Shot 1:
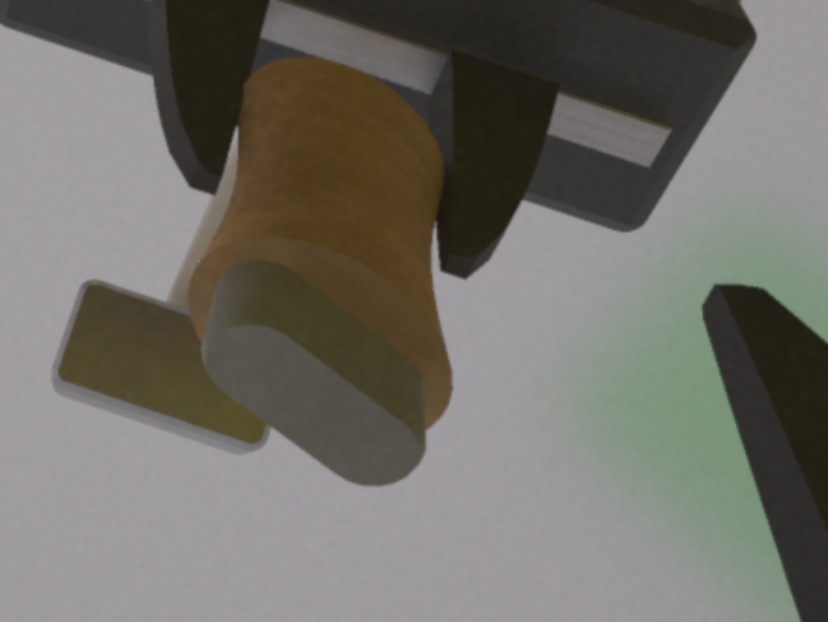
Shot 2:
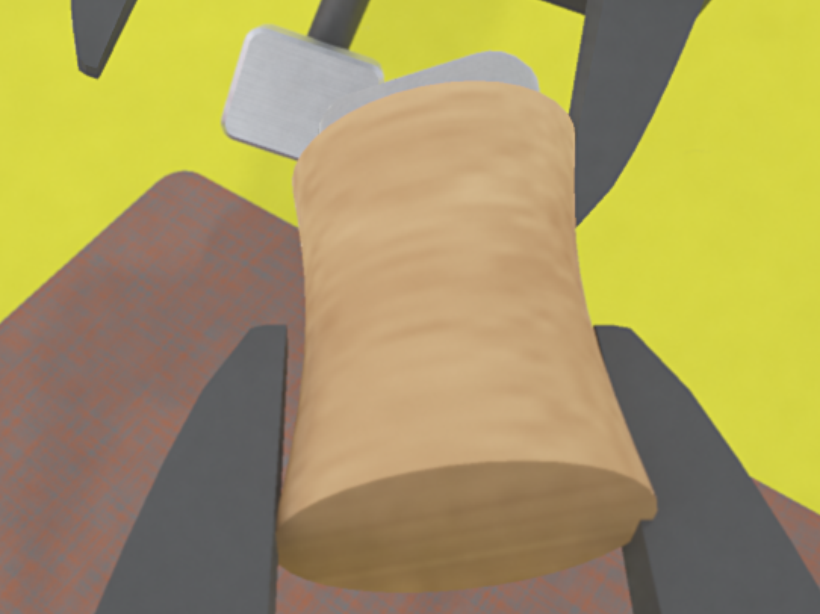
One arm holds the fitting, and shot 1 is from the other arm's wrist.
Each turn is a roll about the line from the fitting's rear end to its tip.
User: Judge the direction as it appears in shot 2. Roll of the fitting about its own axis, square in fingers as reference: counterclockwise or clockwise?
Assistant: counterclockwise
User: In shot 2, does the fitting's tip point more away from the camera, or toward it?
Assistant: away
